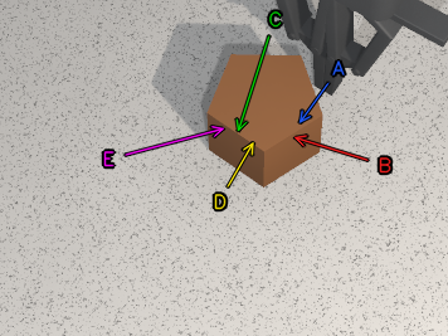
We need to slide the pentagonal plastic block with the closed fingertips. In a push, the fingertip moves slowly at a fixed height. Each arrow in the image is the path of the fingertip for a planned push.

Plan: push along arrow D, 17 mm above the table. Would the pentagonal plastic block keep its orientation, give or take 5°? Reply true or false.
true

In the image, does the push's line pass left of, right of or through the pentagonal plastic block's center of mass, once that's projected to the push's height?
Through it

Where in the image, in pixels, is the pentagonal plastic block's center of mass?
(264, 116)

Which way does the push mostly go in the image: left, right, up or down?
up

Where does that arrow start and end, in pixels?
From (227, 186) to (252, 143)
